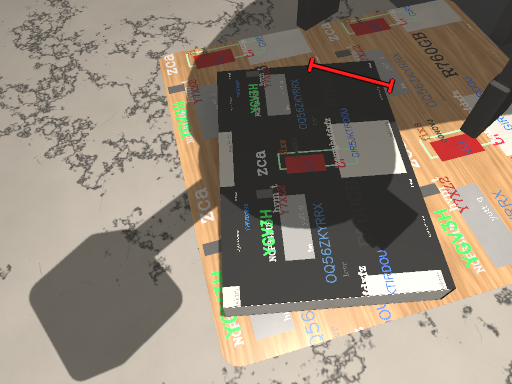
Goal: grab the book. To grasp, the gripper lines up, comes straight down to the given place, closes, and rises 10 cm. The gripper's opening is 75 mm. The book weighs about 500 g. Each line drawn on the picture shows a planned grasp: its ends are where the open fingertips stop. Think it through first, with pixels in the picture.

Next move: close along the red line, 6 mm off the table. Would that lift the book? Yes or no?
Open fingertips: [311, 64] and [391, 85]
Way in: clear.
The fingers overlap it by 17 mm from their tips.
They meet a corner or a slope.
That's too steep for friction to hold.
Answer: No
